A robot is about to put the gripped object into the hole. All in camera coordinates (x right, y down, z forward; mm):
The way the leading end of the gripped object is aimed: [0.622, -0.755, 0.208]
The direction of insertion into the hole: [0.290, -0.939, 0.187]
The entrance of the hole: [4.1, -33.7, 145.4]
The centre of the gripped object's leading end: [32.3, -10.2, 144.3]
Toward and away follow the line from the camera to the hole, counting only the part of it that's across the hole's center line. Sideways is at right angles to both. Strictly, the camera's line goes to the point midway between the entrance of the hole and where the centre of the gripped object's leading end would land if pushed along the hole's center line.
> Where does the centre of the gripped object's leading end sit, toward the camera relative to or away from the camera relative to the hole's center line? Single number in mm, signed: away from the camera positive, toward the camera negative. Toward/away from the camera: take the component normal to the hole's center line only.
4.2
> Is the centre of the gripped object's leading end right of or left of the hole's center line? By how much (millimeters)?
right, 33.7 mm
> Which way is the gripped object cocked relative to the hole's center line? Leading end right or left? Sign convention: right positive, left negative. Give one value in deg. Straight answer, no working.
22
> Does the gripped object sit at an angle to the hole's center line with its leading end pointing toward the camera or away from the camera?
away
